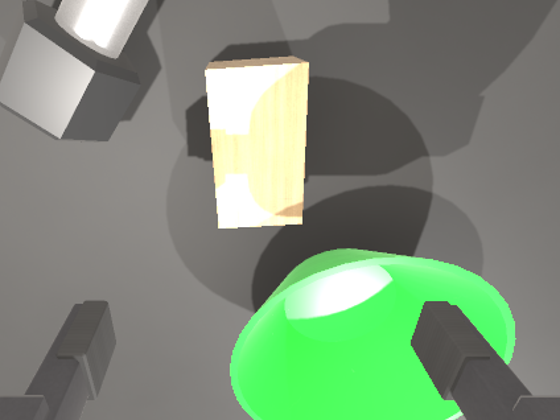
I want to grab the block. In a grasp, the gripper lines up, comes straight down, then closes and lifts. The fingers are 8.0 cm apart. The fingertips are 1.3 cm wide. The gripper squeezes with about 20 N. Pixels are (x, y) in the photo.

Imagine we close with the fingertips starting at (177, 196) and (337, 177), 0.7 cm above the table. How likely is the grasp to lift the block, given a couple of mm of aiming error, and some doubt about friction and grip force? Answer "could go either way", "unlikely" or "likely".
likely
